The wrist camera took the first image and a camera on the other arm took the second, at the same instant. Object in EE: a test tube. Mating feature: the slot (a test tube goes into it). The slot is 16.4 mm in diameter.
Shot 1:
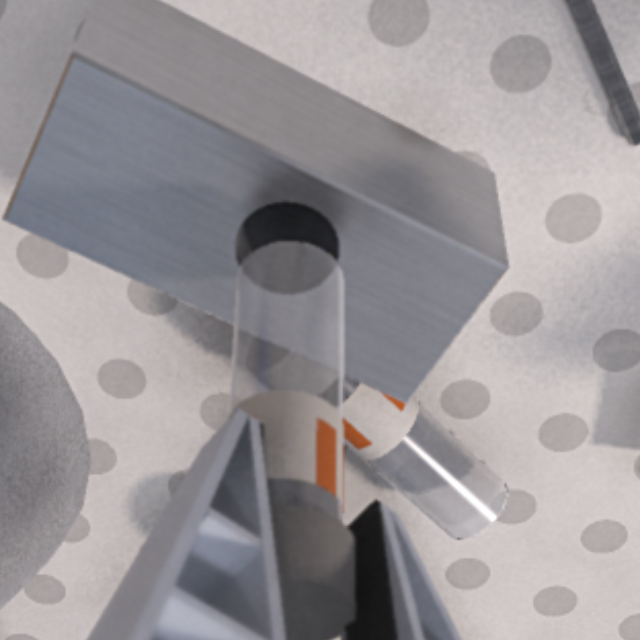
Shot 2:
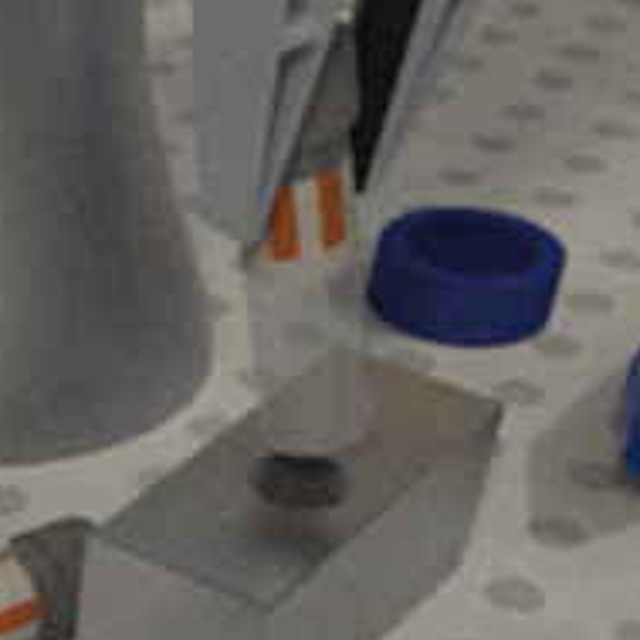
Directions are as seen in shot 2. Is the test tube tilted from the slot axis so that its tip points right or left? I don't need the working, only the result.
right

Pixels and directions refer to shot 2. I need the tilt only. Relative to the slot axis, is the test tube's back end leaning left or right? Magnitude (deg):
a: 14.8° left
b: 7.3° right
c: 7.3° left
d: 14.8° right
a
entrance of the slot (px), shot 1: [287, 249]
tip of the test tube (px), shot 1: [290, 275]
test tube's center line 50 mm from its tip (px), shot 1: [281, 560]
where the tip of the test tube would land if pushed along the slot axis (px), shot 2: [306, 484]
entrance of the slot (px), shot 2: [300, 480]
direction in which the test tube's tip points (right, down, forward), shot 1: [0.04, -0.83, 0.56]
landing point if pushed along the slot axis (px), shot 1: [292, 244]
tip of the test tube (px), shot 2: [317, 431]

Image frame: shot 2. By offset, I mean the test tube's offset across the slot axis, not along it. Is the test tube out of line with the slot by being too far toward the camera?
Yes

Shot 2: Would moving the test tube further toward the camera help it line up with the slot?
No
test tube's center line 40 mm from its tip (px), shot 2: [291, 177]
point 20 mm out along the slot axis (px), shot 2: [324, 362]
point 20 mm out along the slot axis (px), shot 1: [280, 320]

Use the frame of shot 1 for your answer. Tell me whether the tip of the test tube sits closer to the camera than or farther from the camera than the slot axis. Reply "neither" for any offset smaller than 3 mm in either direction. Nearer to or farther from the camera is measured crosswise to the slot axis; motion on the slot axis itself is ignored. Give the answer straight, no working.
neither

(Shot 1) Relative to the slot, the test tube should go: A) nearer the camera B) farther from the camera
B

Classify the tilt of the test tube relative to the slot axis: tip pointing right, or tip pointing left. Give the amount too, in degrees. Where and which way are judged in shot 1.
left, 2.3°
